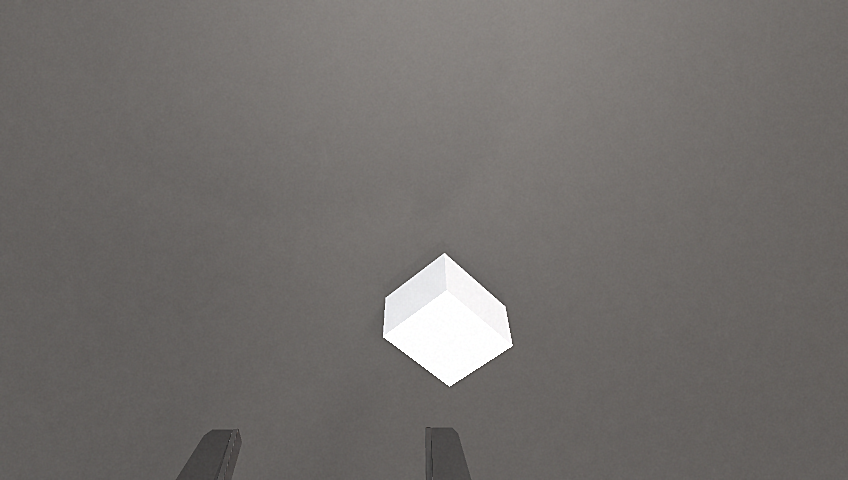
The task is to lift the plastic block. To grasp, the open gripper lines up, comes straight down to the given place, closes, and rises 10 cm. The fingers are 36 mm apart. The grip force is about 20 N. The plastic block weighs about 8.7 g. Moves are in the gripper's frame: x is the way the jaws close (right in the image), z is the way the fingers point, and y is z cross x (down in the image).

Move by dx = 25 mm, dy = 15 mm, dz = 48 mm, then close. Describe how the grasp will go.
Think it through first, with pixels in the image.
Open fingertips: (382, 325) and (513, 324)
Their height above the table: 9 mm
Way in: clear.
The fingers overlap it by 7 mm from their tips.
Width at the pads: 34 mm
Once gripped, the pads press on it about 20° from head-on.
Weight: about 8.7 g
Center of mass: (447, 320), 0 mm horizontally from the middle of where it's gripped
The pads can hold that.
Answer: It's held firmly, and lifts cleanly.

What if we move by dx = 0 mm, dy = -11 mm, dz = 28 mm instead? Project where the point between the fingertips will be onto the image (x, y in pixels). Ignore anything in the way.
(343, 300)
